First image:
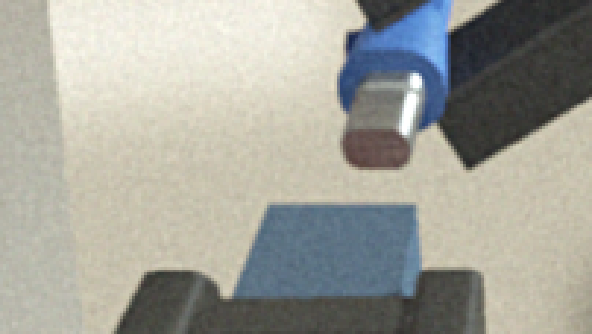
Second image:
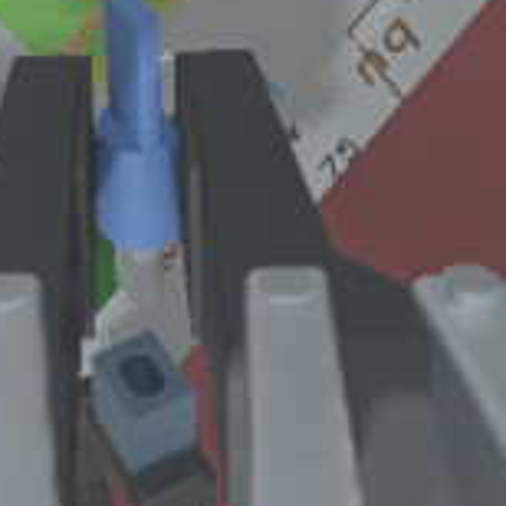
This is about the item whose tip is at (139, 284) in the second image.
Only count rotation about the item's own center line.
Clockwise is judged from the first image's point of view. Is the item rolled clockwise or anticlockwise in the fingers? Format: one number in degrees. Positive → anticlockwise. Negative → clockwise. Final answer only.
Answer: -28

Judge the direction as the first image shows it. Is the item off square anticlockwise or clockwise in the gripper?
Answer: clockwise
